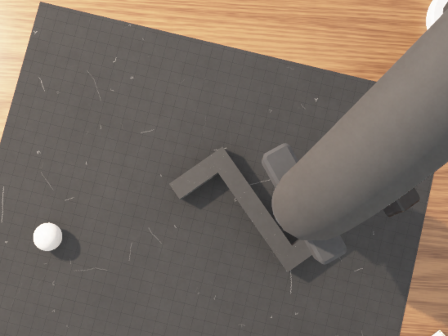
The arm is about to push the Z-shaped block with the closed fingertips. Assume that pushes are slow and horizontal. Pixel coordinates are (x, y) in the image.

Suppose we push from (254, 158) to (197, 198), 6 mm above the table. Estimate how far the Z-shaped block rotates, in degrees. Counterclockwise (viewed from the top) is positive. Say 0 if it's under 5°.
33
